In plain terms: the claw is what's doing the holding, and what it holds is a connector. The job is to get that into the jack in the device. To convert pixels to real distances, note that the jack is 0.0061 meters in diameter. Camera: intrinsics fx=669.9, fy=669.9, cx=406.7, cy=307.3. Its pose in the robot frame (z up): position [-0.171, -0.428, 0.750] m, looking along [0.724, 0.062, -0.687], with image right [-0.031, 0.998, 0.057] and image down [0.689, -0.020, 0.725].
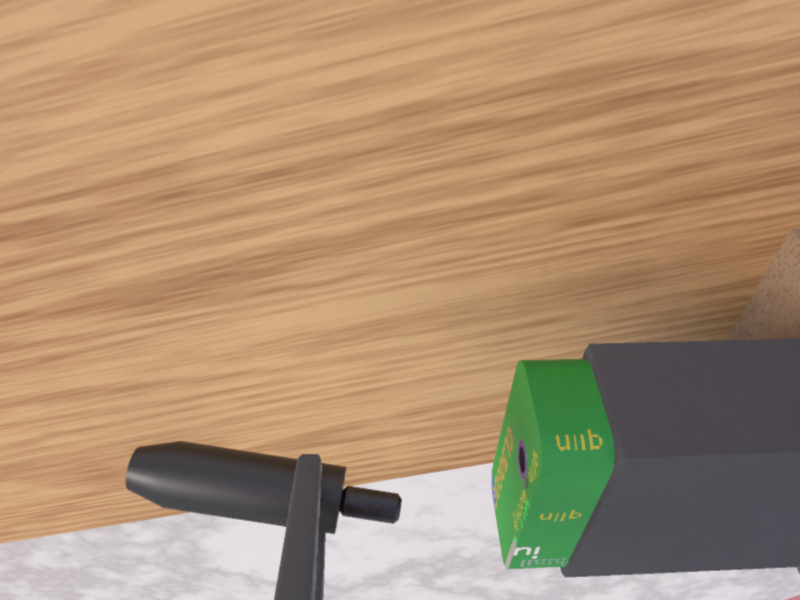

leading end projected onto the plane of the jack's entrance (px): (555, 503)
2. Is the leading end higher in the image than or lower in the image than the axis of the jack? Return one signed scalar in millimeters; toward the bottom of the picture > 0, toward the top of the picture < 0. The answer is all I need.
9
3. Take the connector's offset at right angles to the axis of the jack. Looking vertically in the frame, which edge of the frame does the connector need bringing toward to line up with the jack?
The top edge
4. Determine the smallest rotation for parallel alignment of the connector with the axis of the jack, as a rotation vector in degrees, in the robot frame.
[-9, 0, 6]
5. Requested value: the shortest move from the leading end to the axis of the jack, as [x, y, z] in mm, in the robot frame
[17.7, 0.0, -19.7]
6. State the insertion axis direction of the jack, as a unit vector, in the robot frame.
[0.00, 1.00, 0.00]
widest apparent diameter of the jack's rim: 27 px
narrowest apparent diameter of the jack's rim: 6 px
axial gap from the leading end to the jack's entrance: 29 mm
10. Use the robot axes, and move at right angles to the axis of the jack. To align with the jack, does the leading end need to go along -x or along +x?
+x
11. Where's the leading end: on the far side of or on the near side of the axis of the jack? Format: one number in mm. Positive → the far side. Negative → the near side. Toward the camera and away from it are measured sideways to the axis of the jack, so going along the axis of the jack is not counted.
-25
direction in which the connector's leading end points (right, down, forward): [0.99, 0.16, 0.03]
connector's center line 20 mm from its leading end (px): (292, 492)
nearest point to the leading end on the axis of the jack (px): (393, 464)
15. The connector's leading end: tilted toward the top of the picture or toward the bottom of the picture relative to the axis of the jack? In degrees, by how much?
10.5° down
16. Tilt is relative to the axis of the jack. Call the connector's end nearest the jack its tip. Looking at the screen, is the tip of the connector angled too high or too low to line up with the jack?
Too low
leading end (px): (400, 509)
